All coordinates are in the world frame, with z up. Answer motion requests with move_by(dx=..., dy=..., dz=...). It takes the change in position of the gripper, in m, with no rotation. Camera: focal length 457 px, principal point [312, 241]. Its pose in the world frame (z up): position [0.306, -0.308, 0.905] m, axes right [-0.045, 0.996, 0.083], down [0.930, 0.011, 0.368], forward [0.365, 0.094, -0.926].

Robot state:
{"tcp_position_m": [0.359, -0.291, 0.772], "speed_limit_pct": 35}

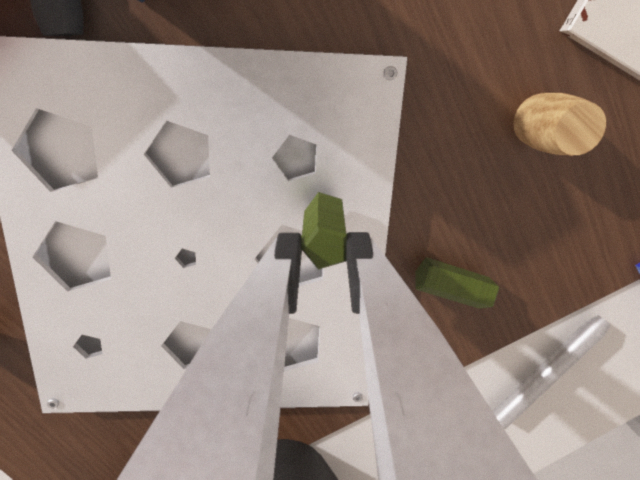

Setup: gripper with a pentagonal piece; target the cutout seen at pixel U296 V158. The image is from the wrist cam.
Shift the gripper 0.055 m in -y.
move_by(dx=0.000, dy=-0.055, dz=0.000)
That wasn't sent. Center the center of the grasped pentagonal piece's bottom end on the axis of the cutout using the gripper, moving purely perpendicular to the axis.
move_by(dx=-0.017, dy=-0.011, dz=0.000)
